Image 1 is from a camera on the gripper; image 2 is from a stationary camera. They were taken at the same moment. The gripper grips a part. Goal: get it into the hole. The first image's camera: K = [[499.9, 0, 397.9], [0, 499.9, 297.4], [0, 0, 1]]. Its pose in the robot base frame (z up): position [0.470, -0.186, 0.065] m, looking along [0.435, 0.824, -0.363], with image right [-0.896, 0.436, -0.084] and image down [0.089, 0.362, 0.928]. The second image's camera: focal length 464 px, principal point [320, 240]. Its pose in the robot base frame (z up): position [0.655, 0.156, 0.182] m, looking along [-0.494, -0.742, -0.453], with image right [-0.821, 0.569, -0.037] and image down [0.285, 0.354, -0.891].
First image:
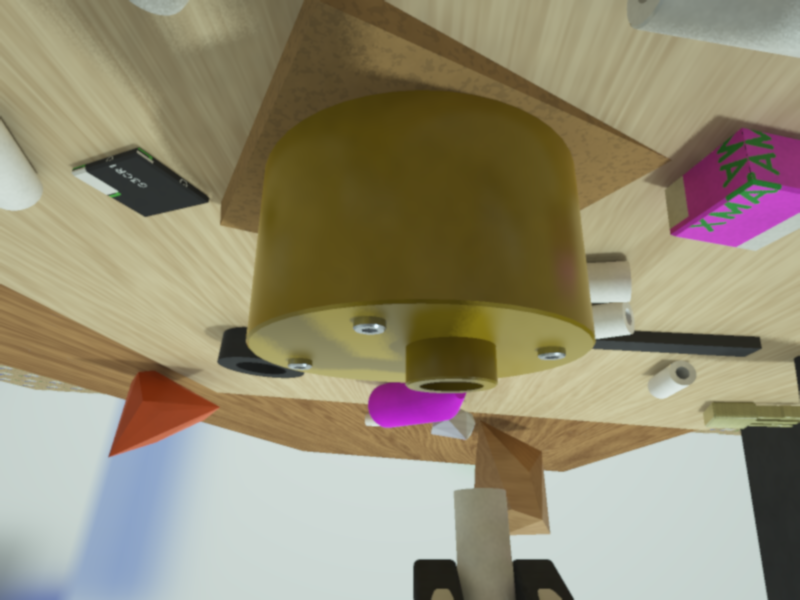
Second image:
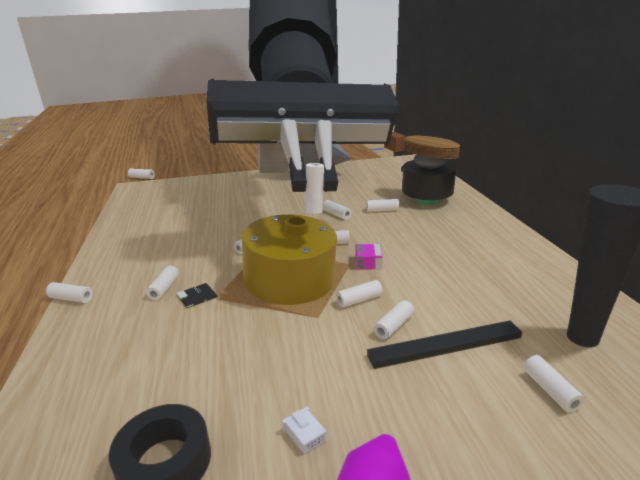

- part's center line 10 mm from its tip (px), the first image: [482, 542]
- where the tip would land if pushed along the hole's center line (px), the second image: [312, 236]
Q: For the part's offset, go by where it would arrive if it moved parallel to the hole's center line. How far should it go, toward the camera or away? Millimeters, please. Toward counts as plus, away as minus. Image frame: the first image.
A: +24 mm
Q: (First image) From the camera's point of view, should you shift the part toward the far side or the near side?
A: The near side
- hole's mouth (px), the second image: [297, 221]
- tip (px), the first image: [479, 491]
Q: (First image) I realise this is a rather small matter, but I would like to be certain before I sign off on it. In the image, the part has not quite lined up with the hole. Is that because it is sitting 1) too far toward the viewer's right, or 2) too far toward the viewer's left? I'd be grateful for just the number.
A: 1
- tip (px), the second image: [313, 211]
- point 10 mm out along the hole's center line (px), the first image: [452, 443]
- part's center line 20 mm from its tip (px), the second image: [314, 180]
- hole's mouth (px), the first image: [451, 386]
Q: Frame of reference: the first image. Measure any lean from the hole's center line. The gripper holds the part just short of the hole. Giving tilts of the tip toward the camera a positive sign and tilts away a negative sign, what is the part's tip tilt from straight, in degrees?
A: -8°
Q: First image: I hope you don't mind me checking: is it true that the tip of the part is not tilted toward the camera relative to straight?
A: Yes
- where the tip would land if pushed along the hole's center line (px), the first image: [475, 403]
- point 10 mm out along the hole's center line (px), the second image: [297, 208]
